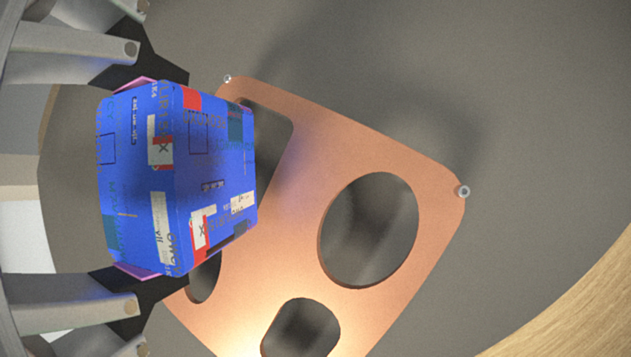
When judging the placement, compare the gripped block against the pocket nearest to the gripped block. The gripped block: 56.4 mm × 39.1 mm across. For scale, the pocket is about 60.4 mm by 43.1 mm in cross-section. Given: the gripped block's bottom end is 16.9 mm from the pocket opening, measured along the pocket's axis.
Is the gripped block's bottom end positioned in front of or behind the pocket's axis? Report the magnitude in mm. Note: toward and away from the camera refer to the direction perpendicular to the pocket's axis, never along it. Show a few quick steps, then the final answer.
Leading end at (218, 169), pocket at (240, 159)
Gap along the axis ≈ 16.9 mm
Pushed straight in, it lands at (239, 170)
Its miss has a component of 1.1 px away from the viewer
Scale that way ≈ 1.49 px/mm
Offset = 1.1 / 1.49 = 0.7 mm
Answer: 0.7 mm behind
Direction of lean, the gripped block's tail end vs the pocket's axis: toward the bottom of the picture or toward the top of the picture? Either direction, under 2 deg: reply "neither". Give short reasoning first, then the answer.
Leading end at (218, 169)
50 mm back along its center line: (140, 180)
If it were straight, that would be at (125, 165)
The difference has a component of 12.8 px toward the bottom of the picture
At about 3.06 px/mm, that's 12.8 / 3.06 = 4.2 mm
Its tail end leans asin(4.2 / 50) = 5° that way, so its leading end points toward the top of the picture
Answer: Down
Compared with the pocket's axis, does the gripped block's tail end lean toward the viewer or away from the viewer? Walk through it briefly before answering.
Leading end at (218, 169)
50 mm back along its center line: (140, 180)
If it were straight, that would be at (125, 165)
The difference has a component of 12.8 px toward the viewer
At about 1.41 px/mm, that's 12.8 / 1.41 = 9.1 mm
Its tail end leans asin(9.1 / 50) = 10° that way, so its leading end points away from the viewer
Answer: Toward
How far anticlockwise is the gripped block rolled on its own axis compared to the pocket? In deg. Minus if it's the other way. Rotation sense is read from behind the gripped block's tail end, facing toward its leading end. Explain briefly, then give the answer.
Across its leading end, its midline runs from (216, 110) to (222, 226)
Matched to the pocket, that would run from (240, 114) to (200, 218)
So it's rolled about 28° anticlockwise
Answer: 28
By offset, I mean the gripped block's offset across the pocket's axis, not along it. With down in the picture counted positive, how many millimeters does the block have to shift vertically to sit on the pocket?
-5.9 mm
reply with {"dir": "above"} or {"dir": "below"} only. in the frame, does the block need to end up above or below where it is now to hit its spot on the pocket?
{"dir": "above"}
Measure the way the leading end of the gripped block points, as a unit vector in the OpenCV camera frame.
[0.18, -0.10, 0.98]
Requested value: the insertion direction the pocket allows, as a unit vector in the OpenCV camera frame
[0.35, 0.00, 0.94]
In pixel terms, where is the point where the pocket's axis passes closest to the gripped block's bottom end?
(220, 156)
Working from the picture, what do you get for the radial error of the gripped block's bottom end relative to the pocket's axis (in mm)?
6.0
